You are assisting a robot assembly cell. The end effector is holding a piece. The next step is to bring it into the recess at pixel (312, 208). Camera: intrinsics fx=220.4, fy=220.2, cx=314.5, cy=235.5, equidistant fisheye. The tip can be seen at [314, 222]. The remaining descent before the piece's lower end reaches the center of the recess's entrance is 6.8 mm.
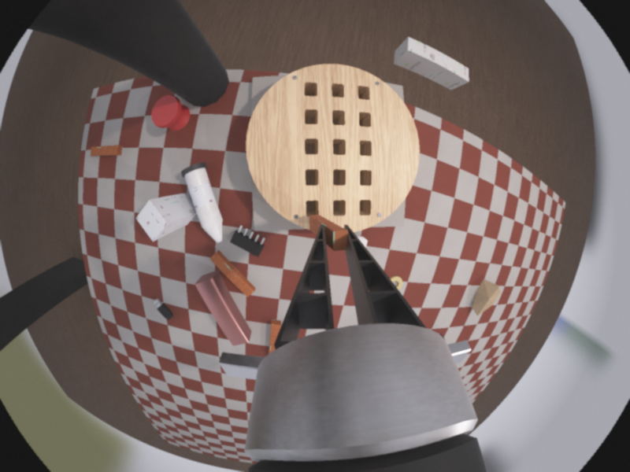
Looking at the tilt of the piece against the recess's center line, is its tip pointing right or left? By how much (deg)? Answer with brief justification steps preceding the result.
Tip at [314, 222]
50 mm back along its center line: [330, 233]
If it were straight, that would be at [320, 234]
The difference has a component of 10.2 px right
At about 1.25 px/mm, that's 10.2 / 1.25 = 8.2 mm
Its tail end leans asin(8.2 / 50) = 9° that way, so its tip points left
Answer: 9° left

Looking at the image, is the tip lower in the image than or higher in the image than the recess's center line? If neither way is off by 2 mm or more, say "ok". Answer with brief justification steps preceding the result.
Tip at [314, 222], recess at [312, 208]
Gap along the axis ≈ 6.8 mm
Pushed straight in, it lands at [313, 220]
Its miss has a component of 12.4 px down in the image
Scale that way ≈ 0.95 px/mm
Offset = 12.4 / 0.95 = 13.1 mm
Answer: lower

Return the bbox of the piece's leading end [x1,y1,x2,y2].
[309, 214, 319, 229]

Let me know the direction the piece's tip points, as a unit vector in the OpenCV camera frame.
[-0.26, -0.24, 0.94]

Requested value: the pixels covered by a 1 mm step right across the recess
1.0
